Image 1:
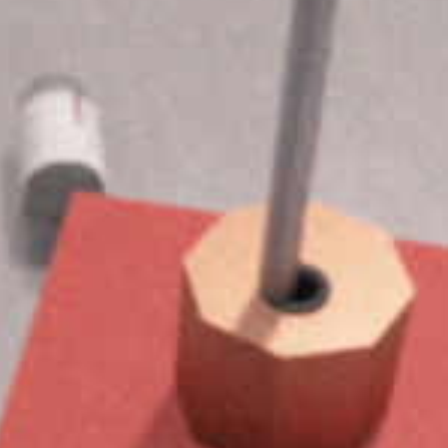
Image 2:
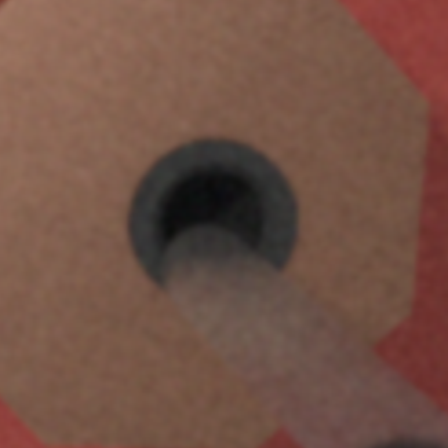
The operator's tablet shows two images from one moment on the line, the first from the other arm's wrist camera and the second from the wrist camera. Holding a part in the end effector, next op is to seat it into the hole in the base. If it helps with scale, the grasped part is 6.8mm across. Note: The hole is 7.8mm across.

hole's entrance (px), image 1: [296, 285]
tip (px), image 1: [276, 285]
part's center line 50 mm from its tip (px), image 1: [310, 37]
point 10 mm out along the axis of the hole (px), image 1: [302, 241]
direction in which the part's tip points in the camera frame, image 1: [-0.03, 0.61, 0.79]
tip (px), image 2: [206, 270]
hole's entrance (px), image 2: [215, 224]
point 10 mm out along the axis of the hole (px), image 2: [249, 253]
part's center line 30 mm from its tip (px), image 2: [322, 384]
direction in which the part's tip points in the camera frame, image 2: [0.00, -0.15, 0.99]
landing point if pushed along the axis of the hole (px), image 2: [205, 269]
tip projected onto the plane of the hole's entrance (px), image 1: [276, 285]
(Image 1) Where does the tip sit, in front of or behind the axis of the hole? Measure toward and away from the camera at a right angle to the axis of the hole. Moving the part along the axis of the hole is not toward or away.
in front
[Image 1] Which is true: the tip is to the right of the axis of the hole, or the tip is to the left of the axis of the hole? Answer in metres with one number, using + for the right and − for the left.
-0.0034
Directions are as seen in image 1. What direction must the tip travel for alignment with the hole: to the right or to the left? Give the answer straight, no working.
right
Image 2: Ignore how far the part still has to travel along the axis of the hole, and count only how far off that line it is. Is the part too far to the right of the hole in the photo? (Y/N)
N
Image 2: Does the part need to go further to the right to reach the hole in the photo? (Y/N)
Y
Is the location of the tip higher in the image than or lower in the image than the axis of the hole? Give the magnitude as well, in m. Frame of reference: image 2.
lower, 0.0034 m
